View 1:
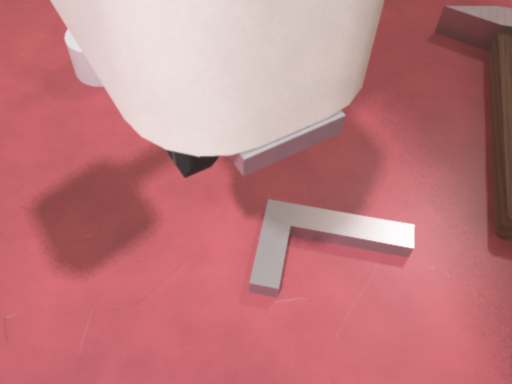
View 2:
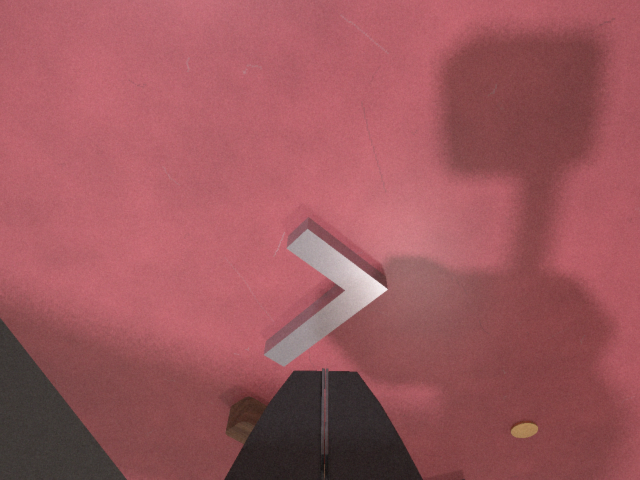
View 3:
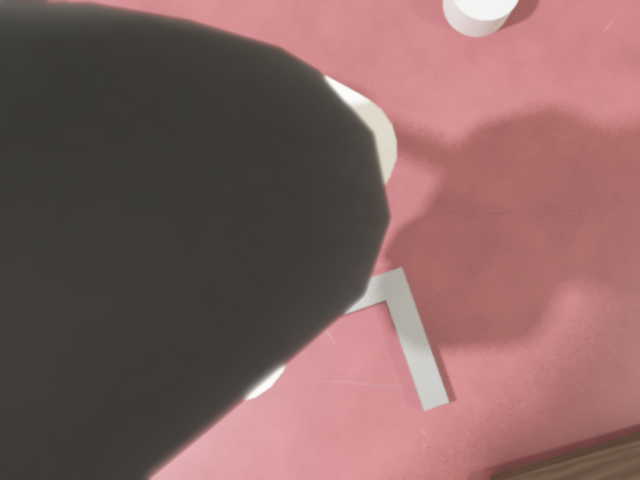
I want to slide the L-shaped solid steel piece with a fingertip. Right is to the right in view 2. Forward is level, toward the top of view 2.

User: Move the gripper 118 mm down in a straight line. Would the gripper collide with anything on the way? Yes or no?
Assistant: Yes
